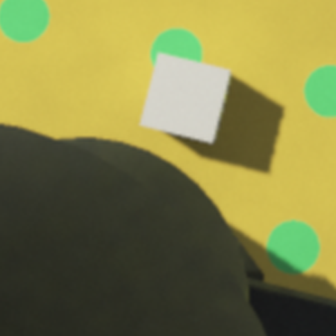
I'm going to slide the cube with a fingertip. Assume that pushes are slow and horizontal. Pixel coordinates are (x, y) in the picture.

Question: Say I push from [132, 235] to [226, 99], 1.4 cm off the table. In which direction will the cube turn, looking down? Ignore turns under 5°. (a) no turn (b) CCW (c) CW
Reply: b
